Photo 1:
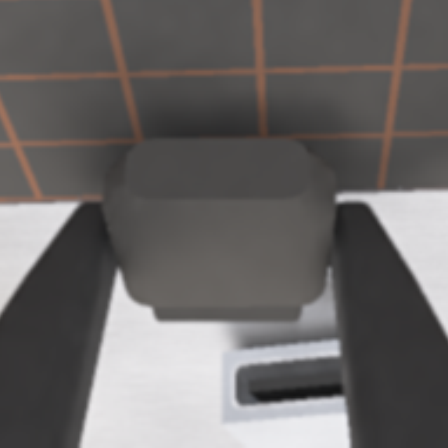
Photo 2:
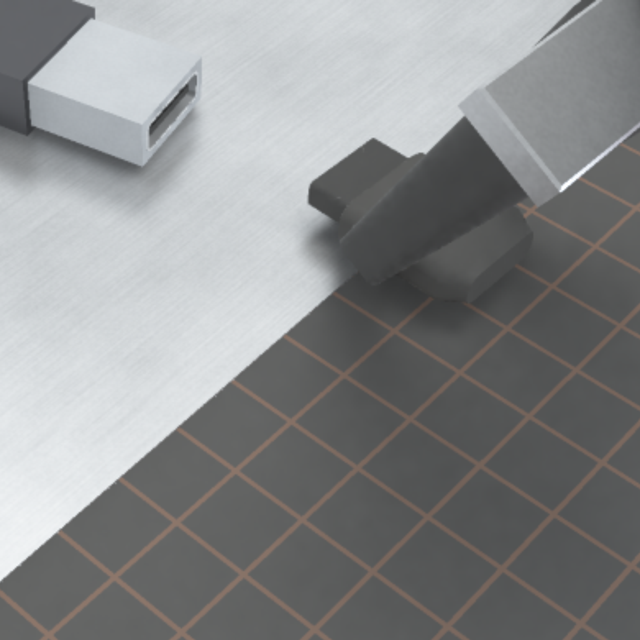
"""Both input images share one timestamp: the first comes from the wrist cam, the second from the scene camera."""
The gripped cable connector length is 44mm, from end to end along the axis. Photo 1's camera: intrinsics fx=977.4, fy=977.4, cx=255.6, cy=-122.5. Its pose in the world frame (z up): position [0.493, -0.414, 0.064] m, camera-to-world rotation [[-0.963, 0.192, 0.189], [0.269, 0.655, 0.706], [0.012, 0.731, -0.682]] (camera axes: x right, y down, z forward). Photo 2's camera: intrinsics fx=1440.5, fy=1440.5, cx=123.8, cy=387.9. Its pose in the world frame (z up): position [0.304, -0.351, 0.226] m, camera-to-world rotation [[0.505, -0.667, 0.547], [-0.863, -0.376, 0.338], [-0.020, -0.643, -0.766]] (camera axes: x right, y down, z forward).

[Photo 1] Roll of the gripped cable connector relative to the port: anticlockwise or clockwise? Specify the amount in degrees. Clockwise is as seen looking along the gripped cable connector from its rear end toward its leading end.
1° clockwise
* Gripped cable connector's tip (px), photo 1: [227, 300]
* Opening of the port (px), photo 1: [294, 380]
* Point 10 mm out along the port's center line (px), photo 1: [281, 364]
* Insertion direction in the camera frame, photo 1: [0.27, 0.66, 0.71]
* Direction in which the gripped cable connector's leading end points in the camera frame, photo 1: [0.01, 0.69, 0.73]
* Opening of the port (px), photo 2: [172, 110]
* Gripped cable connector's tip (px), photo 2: [340, 170]
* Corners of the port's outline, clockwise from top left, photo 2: [196, 71], [196, 95], [148, 151], [147, 127]
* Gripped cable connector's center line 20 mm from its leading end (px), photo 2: [411, 213]
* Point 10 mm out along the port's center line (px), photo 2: [210, 124]
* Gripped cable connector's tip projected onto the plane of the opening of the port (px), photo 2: [172, 110]
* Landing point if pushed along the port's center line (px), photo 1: [295, 381]
